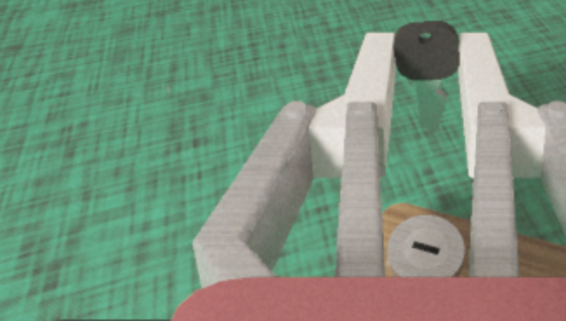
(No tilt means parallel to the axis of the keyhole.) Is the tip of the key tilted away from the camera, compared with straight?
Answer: No

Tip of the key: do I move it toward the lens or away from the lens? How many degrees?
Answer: Away from the lens, 2°

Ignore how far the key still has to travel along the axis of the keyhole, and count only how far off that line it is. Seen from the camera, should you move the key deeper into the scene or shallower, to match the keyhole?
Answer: Shallower

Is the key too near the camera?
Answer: No

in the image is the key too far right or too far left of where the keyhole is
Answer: too far right

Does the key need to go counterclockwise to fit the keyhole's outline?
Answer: No

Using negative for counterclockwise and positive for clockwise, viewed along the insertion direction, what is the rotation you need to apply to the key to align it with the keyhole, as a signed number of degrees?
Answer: +18°

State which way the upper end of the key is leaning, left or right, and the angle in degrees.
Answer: Left, 5 degrees
